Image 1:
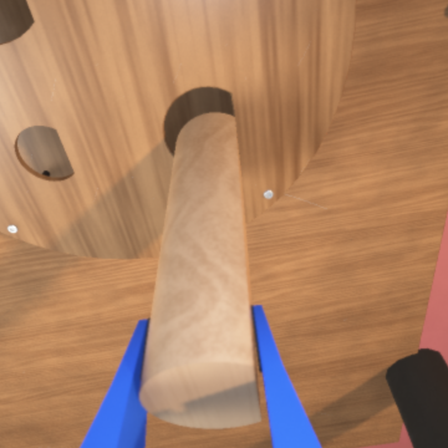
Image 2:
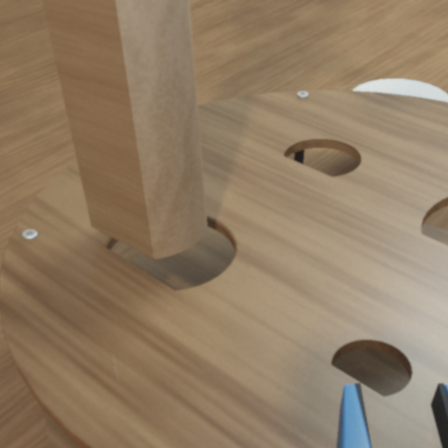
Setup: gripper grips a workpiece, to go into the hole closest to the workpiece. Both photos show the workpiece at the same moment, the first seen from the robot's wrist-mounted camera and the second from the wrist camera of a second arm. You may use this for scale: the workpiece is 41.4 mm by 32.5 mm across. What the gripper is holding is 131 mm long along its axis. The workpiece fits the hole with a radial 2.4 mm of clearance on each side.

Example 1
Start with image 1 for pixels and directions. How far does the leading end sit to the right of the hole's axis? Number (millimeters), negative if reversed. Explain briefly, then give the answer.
Leading end at (215, 149), hole at (208, 132)
Gap along the axis ≈ 6.2 mm
Pushed straight in, it lands at (215, 144)
Its miss has a component of 6.5 px to the right
Scale that way ≈ 1.9 px/mm
Offset = 6.5 / 1.9 = 3.4 mm
Answer: +3.4

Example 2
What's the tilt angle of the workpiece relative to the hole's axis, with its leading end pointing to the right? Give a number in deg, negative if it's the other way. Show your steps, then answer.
Leading end at (215, 149)
50 mm back along its center line: (215, 211)
If it were straight, that would be at (219, 203)
The difference has a component of 4.5 px to the left
At about 2.36 px/mm, that's 4.5 / 2.36 = 1.9 mm
Its back end leans asin(1.9 / 50) = 2° that way, so its leading end points to the right
Answer: +2

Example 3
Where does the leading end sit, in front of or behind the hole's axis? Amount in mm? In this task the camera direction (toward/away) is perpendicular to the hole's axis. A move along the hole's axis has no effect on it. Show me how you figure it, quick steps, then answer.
Image 1: leading end at (215, 149), hole at (208, 132)
Image 2: leading end at (147, 228), hole at (169, 248)
Let g be the gap along the axis, d the offset away from image 1's camera, and s the offset to the right in image 1
s ≈ 3.4 mm
In image 1 it looks 8.9 mm out along the axis: 0.4 g + 0.92 d - 0.02 s = 8.9
In image 2 it looks 7.4 mm out along the axis: 0.82 g + 0.48 d - 0.32 s = 7.4
Solving: g = 6.2 mm, d = 7.0 mm
Answer: behind, 7.0 mm

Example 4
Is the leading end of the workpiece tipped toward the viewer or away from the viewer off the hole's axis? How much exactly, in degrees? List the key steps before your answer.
If it were straight, the workpiece would be seen about 26° from end-on
It's seen about 31° from end-on
Its back end leans 31 - 26 = 5° away from the viewer, so its leading end points toward the viewer
Answer: toward, 5°

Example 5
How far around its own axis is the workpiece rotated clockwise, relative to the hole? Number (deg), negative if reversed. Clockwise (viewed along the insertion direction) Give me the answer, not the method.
0
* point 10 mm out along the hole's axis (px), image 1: (208, 140)
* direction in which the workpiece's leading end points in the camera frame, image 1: [-0.02, -0.69, 0.73]
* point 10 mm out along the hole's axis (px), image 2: (167, 223)
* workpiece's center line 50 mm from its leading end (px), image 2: (124, 75)
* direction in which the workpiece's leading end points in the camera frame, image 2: [0.04, 0.73, 0.68]
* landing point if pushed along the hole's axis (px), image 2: (150, 243)

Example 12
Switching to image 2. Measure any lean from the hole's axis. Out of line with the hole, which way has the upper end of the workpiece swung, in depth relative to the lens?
Away from the lens

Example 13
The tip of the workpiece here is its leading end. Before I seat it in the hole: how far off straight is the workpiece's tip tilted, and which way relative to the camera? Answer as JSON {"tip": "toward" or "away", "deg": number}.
{"tip": "toward", "deg": 5}
